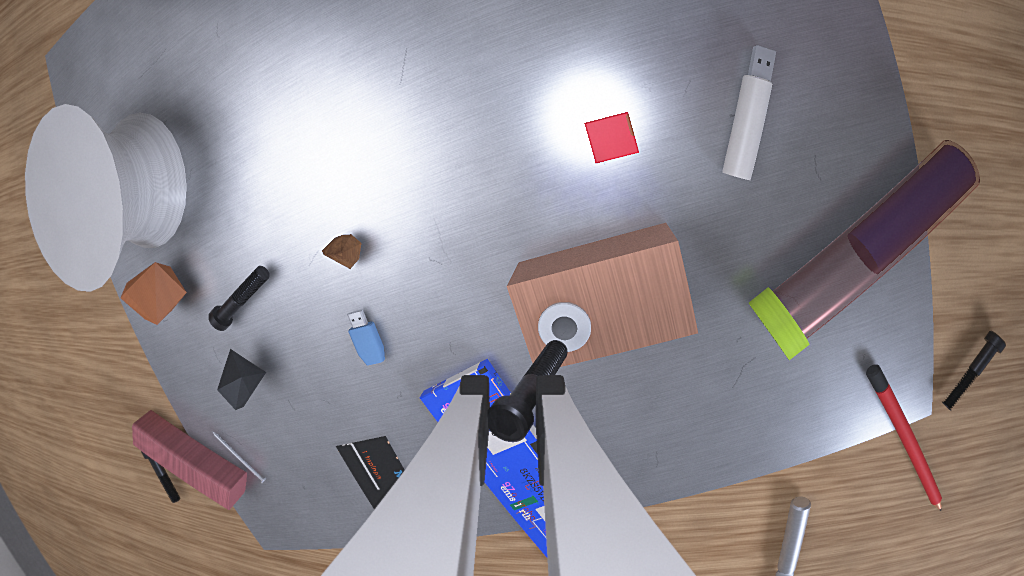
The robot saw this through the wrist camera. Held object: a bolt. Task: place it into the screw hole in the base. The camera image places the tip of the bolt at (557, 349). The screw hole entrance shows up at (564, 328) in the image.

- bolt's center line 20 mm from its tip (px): (536, 379)
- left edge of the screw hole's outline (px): (551, 326)
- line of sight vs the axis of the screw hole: 23.2 degrees
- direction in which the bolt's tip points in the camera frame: [0.37, -0.35, 0.86]
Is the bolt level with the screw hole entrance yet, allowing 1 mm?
no
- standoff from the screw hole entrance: 10.1 mm
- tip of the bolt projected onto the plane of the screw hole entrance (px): (559, 337)
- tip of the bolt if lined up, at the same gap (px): (562, 340)
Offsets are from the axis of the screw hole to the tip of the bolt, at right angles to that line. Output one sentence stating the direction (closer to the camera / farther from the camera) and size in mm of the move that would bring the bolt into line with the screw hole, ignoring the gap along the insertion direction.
Move it 3.8 mm closer to the camera.
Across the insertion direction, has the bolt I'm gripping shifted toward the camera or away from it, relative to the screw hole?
It has shifted away from the camera.
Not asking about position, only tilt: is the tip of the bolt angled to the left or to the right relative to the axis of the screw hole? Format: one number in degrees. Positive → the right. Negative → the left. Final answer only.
13.3
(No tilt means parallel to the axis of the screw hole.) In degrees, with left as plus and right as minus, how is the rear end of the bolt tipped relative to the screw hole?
+13.3°
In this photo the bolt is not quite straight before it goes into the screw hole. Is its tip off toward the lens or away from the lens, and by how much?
Toward the lens, 5.1°
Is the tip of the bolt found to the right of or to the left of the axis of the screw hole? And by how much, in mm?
left, 1.4 mm
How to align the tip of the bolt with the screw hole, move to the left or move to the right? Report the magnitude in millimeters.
right, 1.4 mm
